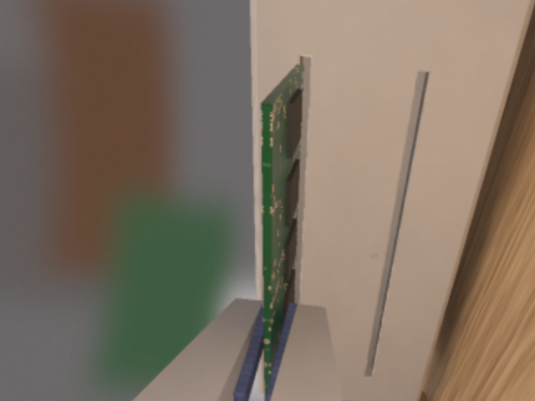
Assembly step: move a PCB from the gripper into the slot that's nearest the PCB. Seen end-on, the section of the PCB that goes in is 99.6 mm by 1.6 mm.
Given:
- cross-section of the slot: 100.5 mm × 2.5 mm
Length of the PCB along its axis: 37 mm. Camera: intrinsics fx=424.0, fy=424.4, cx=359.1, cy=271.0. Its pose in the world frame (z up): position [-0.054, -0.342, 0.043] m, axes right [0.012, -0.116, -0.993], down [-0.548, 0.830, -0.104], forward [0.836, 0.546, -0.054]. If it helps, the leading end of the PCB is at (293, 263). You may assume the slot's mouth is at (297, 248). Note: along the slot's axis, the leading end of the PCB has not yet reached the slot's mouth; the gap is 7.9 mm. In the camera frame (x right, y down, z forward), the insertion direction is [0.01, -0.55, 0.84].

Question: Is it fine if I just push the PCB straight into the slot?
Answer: Yes. It's lined up and straight, so push it straight in.

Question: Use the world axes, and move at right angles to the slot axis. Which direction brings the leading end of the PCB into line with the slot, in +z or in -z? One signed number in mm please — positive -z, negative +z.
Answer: 0.0

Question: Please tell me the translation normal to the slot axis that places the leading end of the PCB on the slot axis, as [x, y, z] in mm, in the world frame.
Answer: [0.0, -0.1, 0.0]

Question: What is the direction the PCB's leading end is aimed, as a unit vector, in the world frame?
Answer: [1.00, -0.01, 0.00]

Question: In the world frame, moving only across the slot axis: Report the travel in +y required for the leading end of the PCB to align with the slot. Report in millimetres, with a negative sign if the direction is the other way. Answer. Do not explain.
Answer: -0.1
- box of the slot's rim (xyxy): [288, 64, 310, 367]
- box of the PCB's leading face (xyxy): [286, 77, 303, 381]
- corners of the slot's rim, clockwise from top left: (299, 64), (310, 65), (296, 367), (288, 366)
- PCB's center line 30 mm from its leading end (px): (273, 338)
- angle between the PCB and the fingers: 0.4°
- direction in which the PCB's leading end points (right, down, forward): [0.01, -0.55, 0.83]
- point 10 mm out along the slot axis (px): (292, 267)
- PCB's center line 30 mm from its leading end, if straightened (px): (273, 337)
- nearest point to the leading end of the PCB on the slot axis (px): (293, 263)
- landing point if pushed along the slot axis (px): (297, 248)
